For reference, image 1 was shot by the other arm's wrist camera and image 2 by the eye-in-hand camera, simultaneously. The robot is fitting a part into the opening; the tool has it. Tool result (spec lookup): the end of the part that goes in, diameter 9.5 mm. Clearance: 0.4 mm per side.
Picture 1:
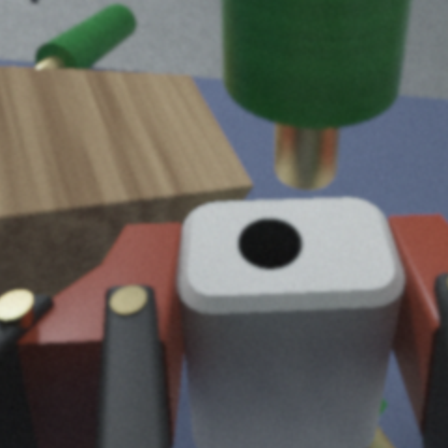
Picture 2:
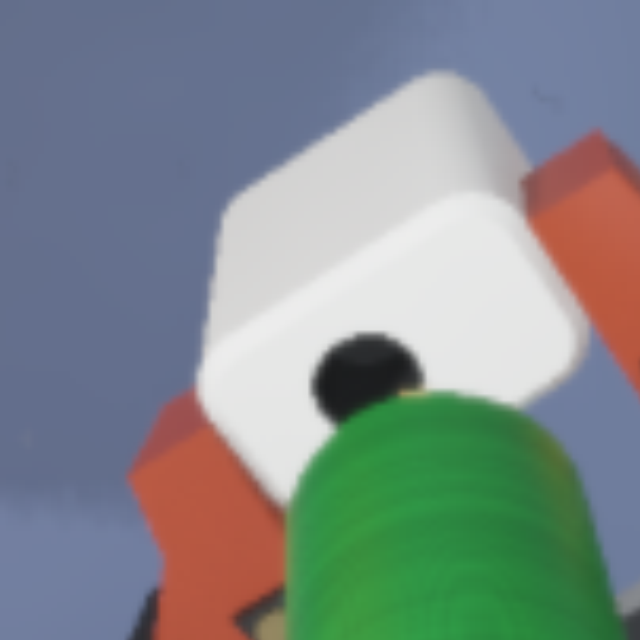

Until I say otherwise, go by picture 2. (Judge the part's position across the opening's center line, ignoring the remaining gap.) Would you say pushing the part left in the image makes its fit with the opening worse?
No
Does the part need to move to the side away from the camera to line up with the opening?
Yes
